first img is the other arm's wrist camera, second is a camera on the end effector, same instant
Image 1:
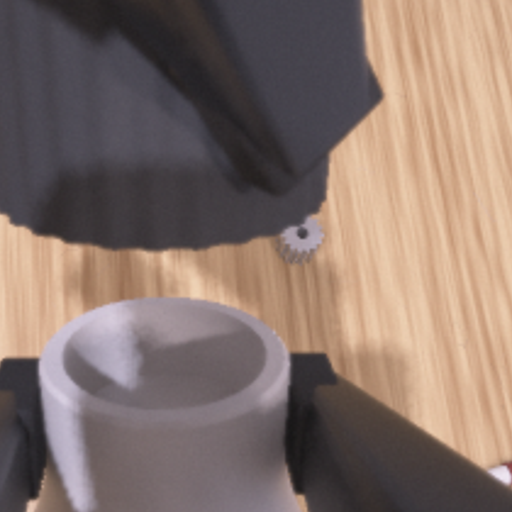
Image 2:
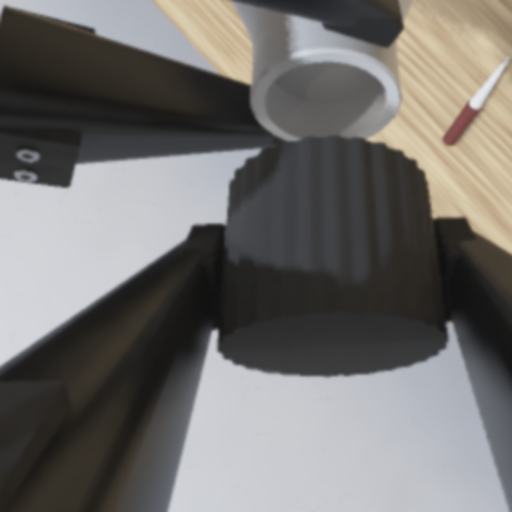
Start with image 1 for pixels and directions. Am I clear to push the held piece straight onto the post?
Yes. It's lined up and straight, so guide it straight on.
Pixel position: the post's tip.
(164,350)
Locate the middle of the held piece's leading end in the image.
(160,187)
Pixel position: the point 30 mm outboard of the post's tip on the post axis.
(160,100)
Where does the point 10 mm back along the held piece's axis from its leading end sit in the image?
(159,93)
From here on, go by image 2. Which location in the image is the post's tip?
(326,105)
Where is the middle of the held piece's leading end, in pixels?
(329,194)
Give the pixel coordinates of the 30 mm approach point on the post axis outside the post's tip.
(330,241)
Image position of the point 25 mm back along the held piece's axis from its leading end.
(332,329)
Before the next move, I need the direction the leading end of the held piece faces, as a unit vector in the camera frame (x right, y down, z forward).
[-0.03, -0.86, 0.51]
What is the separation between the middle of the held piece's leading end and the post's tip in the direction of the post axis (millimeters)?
20.7 mm
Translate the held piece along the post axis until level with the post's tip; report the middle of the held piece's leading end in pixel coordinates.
(326,104)
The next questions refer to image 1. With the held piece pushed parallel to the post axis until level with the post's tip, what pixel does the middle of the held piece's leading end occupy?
(162,351)
